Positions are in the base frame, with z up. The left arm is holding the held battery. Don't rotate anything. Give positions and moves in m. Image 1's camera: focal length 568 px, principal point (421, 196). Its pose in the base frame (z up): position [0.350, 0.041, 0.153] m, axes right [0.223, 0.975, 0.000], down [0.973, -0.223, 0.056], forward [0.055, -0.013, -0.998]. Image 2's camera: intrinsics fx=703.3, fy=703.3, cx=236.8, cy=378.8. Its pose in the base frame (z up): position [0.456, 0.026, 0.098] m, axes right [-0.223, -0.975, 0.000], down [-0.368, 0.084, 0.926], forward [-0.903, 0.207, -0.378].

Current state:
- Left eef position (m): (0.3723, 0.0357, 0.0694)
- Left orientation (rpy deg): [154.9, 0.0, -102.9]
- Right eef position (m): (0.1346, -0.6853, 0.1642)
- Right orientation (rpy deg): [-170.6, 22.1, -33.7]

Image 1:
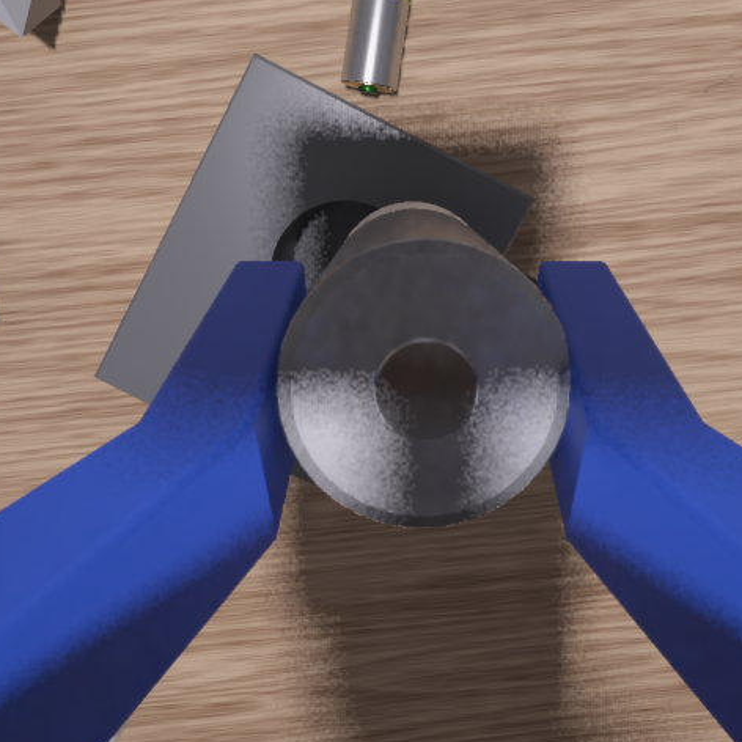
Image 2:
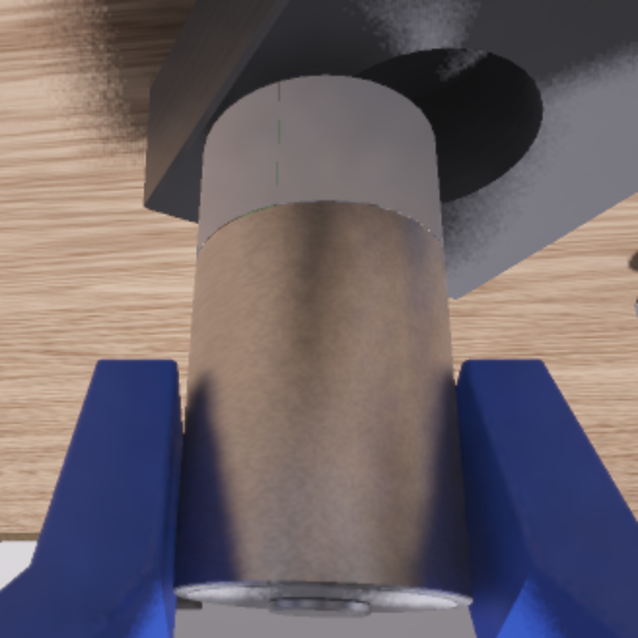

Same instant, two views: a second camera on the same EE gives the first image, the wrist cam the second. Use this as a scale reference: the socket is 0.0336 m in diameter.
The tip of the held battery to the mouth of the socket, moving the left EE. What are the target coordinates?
(0.3692, 0.0210, 0.0659)
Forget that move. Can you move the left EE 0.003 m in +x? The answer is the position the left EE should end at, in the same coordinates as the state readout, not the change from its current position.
(0.3753, 0.0357, 0.0694)
